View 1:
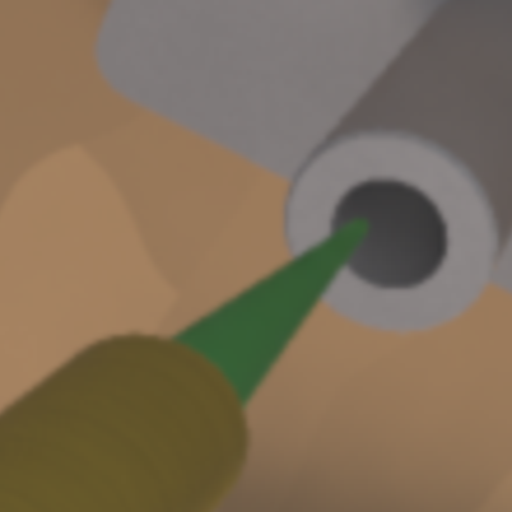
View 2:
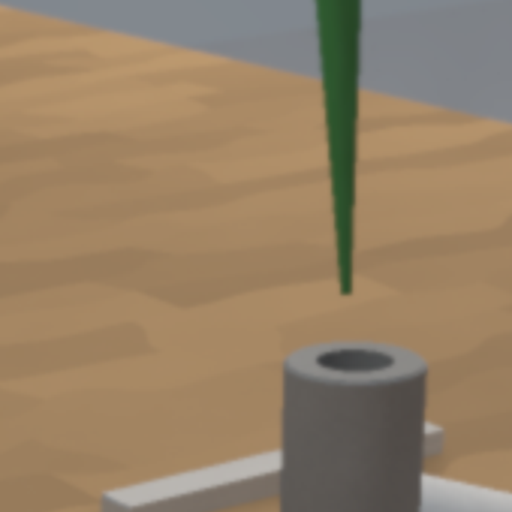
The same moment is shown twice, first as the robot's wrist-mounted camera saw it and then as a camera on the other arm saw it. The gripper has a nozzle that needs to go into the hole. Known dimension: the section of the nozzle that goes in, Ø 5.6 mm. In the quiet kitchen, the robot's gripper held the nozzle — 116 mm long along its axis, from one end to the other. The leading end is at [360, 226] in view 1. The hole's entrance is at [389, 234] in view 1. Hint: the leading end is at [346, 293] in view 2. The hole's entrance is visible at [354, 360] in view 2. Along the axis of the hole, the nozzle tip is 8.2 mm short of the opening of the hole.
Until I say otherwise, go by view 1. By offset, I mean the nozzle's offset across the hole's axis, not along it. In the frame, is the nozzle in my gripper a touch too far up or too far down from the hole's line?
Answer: up
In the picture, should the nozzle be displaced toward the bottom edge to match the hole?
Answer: Yes
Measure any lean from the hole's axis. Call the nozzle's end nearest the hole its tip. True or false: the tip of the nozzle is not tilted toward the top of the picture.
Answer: True
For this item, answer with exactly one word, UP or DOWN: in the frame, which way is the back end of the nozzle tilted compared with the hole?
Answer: UP
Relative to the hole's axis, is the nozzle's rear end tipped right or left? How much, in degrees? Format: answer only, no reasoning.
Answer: right, 1.4°
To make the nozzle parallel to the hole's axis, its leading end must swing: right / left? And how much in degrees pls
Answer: right, 1.4°
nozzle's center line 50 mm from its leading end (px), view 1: [93, 482]
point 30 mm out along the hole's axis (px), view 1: [270, 412]
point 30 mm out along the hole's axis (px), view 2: [365, 76]
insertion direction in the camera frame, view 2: [0.06, 0.93, 0.36]
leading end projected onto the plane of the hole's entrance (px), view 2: [343, 369]
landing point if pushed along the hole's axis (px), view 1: [388, 187]
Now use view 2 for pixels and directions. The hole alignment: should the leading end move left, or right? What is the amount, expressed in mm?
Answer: right, 1 mm
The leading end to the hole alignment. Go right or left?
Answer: right
